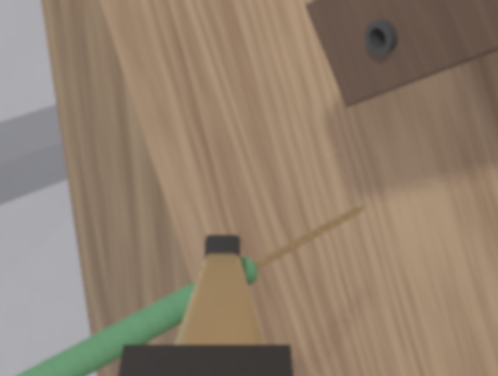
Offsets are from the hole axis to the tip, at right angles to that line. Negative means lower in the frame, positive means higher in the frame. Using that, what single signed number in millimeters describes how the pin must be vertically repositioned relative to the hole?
+35 mm

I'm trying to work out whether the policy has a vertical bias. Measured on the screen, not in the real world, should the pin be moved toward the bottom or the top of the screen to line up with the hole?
Top

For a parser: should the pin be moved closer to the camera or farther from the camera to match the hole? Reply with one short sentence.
It should be moved closer to the camera.

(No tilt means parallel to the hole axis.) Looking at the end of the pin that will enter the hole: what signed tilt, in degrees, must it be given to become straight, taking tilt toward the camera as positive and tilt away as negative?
2°

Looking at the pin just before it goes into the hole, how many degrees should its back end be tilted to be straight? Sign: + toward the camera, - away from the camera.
-2°

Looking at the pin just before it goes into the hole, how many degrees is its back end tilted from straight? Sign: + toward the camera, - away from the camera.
+2°
